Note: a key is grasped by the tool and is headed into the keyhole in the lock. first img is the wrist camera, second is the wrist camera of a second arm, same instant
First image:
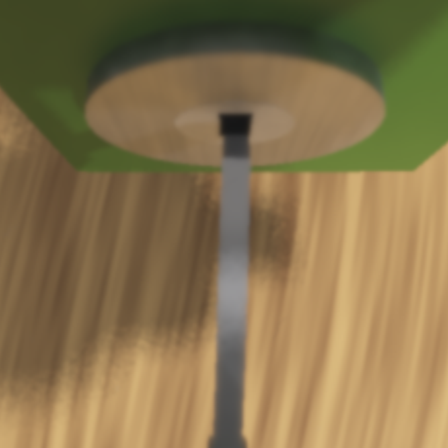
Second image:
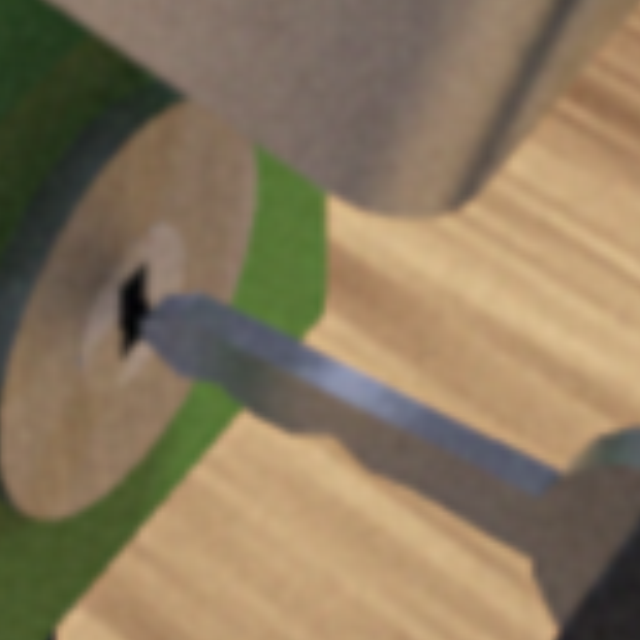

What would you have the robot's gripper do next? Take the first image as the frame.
It's lined up and straight, so slide it straight in.

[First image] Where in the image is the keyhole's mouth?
[235, 124]

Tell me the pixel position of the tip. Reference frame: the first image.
[236, 138]

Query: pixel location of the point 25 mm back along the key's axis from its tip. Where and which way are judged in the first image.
[228, 395]

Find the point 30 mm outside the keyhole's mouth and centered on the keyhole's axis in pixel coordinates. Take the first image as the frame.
[236, 431]

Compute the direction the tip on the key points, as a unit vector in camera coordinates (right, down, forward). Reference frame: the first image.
[0.03, -0.95, 0.30]

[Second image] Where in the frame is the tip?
[153, 317]

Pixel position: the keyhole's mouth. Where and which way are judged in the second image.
[133, 310]

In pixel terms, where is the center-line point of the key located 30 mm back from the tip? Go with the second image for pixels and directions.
[554, 520]

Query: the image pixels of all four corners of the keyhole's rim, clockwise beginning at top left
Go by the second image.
[145, 258], [149, 330], [121, 361], [117, 289]

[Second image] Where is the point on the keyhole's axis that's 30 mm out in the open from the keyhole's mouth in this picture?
[539, 502]

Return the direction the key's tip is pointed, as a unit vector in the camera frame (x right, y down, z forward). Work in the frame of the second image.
[-0.78, -0.39, 0.48]

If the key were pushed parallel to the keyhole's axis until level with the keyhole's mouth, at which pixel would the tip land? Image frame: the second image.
[134, 308]

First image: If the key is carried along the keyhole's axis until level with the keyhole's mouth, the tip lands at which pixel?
[236, 124]

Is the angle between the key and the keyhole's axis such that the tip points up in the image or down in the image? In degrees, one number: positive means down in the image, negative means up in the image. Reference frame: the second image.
-1
